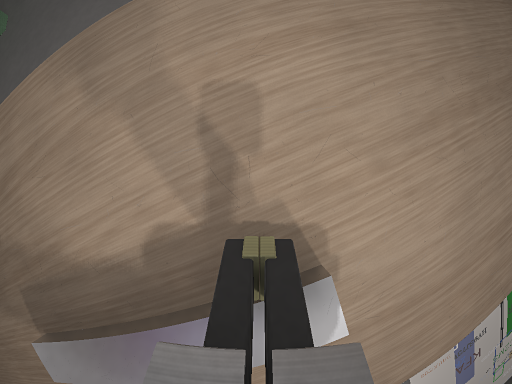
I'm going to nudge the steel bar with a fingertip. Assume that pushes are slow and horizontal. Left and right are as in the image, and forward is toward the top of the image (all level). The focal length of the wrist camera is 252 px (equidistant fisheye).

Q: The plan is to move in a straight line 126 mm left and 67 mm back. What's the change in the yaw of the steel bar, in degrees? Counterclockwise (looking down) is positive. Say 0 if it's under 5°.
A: 0

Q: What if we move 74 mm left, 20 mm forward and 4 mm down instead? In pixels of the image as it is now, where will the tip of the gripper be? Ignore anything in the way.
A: [122, 213]

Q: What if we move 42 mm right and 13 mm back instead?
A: [342, 280]

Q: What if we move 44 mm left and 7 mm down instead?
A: [175, 253]

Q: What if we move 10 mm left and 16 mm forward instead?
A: [238, 226]

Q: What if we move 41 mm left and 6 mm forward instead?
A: [177, 244]
